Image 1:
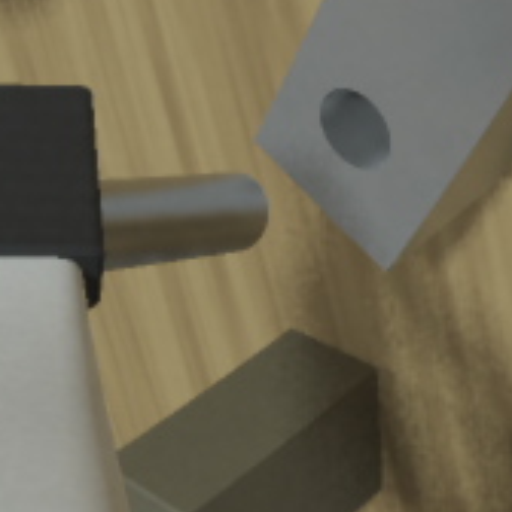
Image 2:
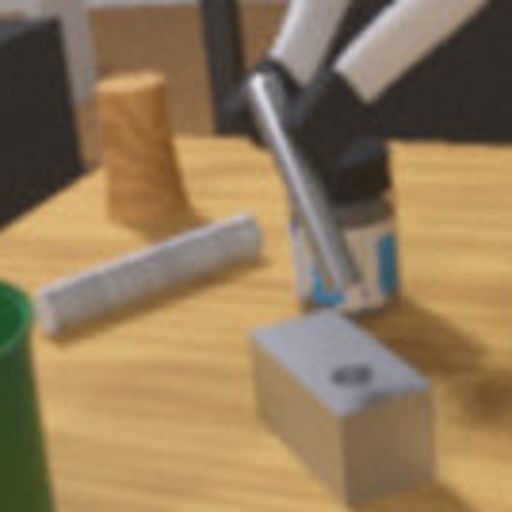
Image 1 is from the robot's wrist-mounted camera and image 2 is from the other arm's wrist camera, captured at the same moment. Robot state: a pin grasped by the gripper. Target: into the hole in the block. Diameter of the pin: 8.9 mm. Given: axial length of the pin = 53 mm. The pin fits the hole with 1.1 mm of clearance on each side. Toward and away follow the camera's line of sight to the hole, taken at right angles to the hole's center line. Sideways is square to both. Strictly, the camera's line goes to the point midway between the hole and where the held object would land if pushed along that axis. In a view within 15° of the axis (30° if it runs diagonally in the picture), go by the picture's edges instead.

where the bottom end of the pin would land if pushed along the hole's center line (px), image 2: (352, 372)
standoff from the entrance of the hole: 22 mm

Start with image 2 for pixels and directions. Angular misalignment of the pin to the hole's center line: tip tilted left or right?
right
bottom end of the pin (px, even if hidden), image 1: (236, 211)
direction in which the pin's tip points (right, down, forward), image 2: [0.38, 0.93, 0.03]
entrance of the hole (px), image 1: (354, 129)
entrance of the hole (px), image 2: (352, 375)
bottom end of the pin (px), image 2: (346, 289)
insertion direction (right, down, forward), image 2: [0.11, 0.88, 0.46]
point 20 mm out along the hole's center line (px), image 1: (239, 206)

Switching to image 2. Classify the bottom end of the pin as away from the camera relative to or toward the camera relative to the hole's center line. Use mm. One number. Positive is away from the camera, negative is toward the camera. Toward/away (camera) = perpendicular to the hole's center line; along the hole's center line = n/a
+2

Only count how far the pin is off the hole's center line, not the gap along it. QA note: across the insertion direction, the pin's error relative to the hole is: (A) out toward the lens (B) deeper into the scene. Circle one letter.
B
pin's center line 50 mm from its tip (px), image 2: (265, 93)
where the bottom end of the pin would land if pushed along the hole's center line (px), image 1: (363, 126)
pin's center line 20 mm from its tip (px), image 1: (126, 223)

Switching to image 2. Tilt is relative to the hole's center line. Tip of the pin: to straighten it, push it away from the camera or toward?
Away

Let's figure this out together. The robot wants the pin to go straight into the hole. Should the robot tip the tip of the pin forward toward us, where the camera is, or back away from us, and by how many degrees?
Back away from us, 24 degrees.
